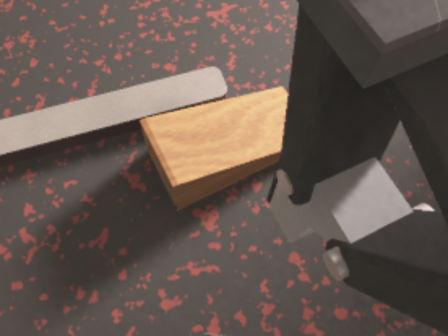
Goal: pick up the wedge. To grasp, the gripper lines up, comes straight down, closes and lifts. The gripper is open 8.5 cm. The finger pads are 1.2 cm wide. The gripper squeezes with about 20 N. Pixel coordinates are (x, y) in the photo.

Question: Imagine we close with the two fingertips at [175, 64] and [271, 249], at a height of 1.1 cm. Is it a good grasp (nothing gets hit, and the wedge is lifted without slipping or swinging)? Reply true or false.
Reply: true
